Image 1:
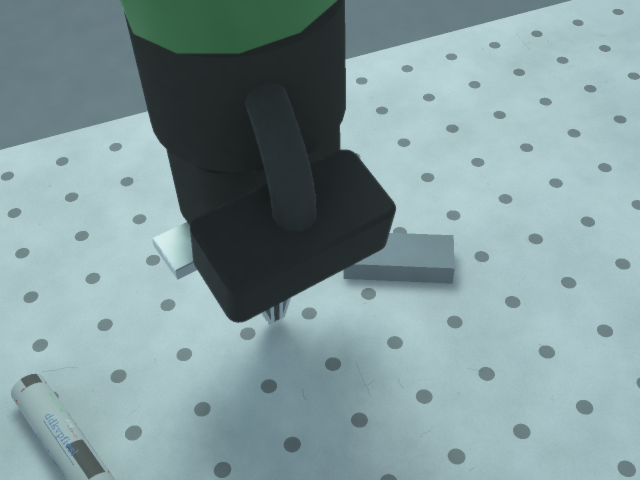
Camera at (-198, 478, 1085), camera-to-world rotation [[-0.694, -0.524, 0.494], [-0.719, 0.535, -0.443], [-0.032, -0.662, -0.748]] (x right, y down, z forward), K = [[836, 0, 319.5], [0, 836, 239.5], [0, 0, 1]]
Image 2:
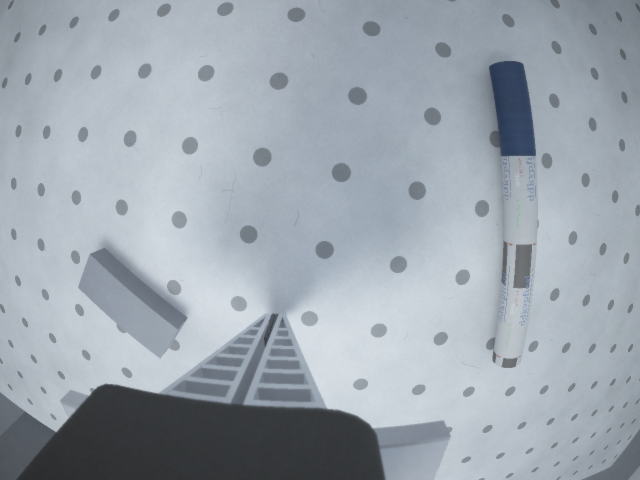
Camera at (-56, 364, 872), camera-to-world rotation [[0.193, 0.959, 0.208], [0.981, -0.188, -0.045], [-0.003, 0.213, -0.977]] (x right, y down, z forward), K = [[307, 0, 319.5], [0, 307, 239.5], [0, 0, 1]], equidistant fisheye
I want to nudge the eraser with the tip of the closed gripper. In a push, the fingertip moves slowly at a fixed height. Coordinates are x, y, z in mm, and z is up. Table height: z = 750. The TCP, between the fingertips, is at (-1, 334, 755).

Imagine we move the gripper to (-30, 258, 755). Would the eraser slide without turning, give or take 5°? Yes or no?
No

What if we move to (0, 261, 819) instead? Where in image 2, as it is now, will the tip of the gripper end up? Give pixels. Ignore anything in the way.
(63, 415)
